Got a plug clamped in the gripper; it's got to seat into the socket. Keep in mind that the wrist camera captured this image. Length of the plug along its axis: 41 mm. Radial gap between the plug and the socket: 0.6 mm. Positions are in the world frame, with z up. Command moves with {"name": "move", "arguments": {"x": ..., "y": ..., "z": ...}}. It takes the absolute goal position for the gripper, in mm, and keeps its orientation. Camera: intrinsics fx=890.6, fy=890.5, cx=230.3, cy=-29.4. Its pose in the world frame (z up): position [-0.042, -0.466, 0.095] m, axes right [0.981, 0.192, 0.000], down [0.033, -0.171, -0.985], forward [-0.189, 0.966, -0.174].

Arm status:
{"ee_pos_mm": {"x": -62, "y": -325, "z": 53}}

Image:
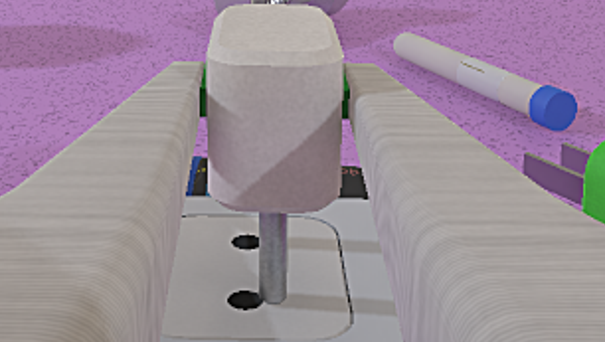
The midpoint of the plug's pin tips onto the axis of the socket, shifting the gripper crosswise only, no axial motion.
{"name": "move", "arguments": {"x": -66, "y": -326, "z": 53}}
